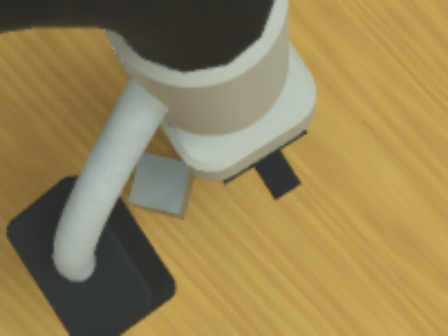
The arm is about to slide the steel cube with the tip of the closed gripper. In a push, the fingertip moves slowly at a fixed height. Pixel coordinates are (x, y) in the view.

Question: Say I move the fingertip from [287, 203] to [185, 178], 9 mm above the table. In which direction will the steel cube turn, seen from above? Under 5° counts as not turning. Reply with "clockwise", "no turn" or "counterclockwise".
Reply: counterclockwise
